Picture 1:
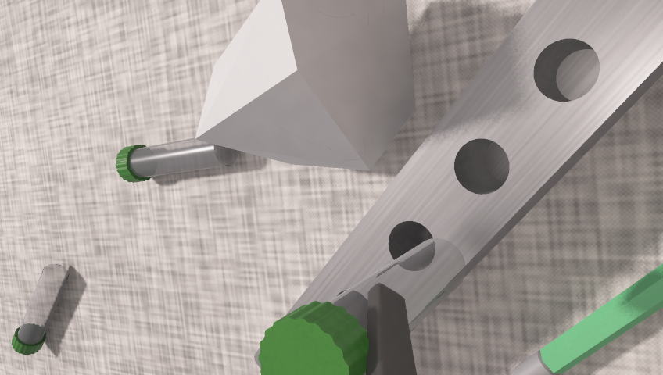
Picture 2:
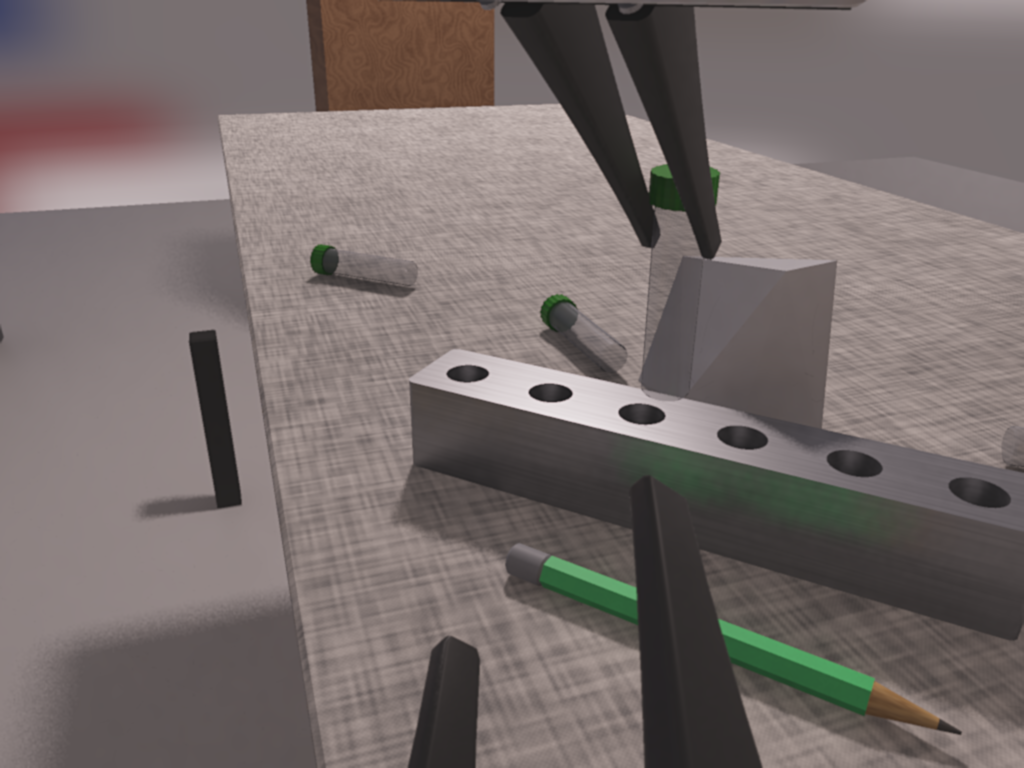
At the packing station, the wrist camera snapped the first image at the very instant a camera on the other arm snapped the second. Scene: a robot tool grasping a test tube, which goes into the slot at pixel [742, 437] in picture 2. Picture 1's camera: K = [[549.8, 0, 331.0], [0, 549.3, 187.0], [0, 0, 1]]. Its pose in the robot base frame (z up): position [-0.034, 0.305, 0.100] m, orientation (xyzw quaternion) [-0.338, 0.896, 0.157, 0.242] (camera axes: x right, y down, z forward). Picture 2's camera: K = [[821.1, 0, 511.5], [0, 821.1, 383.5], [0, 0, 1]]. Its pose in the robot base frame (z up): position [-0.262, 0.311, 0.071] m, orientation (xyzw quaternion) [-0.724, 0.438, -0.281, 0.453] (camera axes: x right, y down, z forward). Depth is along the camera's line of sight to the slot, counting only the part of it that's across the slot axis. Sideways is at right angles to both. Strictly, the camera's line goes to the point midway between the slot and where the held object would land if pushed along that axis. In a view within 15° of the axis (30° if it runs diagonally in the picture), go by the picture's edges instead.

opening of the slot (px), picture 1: (481, 166)
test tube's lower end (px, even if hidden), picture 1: (439, 264)
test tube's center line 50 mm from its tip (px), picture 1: (362, 324)
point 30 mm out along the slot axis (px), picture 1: (445, 176)
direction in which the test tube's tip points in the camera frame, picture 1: [0.51, -0.15, 0.85]
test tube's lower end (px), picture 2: (664, 391)
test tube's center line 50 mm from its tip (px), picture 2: (678, 248)
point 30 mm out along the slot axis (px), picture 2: (754, 357)
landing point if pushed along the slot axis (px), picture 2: (660, 436)
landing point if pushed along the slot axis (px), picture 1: (460, 251)
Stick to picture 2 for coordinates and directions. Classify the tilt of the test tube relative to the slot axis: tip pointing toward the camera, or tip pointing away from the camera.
away
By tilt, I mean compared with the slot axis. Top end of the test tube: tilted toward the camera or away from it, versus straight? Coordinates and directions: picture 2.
Toward
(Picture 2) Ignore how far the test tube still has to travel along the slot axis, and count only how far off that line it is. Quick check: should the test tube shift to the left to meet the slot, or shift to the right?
It should shift to the right.
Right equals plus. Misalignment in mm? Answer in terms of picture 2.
-27.5 mm
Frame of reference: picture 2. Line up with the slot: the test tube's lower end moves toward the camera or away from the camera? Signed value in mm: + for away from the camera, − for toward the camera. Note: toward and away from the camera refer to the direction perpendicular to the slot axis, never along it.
+7.4
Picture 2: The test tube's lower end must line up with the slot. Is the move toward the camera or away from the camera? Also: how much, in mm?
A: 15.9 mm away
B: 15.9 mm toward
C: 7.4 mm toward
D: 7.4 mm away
D
